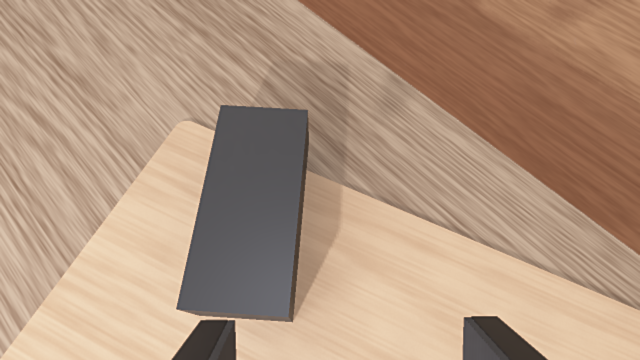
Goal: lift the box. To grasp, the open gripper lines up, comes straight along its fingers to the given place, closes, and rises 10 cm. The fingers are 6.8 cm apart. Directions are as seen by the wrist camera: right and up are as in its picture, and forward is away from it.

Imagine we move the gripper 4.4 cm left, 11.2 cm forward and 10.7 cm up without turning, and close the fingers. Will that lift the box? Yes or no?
No

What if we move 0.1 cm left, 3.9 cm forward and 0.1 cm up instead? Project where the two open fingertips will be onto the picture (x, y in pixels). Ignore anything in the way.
[256, 300] and [422, 298]

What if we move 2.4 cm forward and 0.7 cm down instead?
[251, 335] and [436, 332]

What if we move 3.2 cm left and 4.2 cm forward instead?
[183, 299] and [346, 297]
